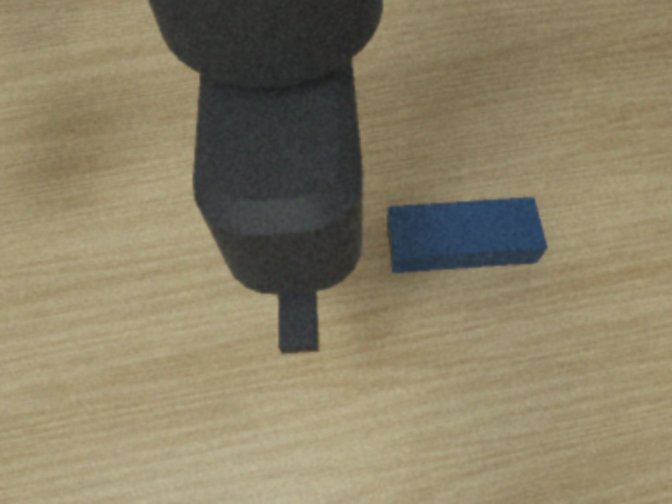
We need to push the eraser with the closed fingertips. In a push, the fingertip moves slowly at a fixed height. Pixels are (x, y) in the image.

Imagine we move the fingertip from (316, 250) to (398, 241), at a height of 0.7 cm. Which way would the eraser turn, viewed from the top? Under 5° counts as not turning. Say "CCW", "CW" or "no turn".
no turn
